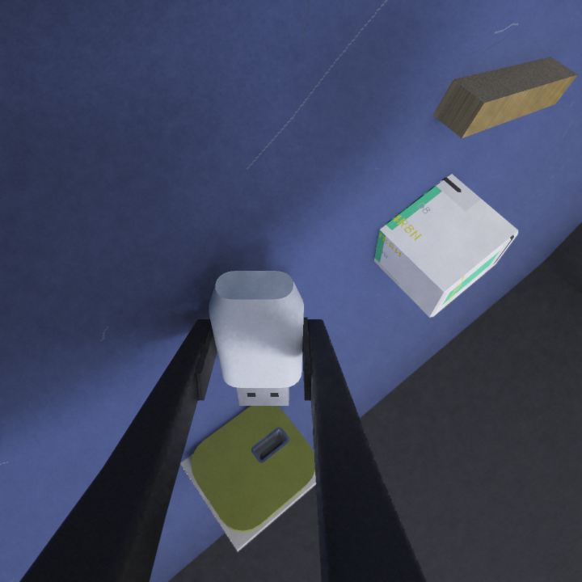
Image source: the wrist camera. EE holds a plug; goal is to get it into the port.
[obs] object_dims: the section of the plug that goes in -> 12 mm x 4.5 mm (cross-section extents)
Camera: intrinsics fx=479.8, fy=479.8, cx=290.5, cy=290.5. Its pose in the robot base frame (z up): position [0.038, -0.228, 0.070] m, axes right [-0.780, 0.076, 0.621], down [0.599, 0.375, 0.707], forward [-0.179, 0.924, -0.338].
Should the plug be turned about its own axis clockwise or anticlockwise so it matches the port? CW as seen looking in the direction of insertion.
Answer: Anticlockwise
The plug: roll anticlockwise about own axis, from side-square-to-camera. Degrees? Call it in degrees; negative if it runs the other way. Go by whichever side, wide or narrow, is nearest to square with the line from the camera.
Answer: -7
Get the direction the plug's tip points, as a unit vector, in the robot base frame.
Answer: [0.25, 0.95, 0.20]
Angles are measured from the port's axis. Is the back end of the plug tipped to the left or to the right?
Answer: left
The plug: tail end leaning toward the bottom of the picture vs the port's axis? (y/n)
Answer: No
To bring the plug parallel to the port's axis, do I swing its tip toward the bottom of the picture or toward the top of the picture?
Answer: Up
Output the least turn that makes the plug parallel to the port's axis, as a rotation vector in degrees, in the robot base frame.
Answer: [-11, 2, 3]
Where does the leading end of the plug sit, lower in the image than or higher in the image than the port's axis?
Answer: Lower
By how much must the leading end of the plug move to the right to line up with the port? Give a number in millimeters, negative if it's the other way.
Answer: 5.1
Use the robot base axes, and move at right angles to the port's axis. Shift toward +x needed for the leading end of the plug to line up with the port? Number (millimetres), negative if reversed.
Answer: -6.4
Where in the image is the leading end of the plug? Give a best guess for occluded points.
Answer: (264, 397)
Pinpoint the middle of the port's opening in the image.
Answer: (270, 444)
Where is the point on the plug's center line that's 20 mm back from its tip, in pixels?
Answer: (260, 352)
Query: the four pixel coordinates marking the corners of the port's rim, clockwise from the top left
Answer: (253, 449), (279, 429), (287, 439), (261, 460)
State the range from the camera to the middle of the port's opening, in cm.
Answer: 19.0 cm
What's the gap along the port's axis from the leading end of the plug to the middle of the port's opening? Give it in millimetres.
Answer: Unclear when looking along the axis: roughly 63 to 83 mm. A side view would settle it.
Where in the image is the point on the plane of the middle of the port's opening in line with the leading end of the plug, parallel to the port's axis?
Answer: (256, 455)
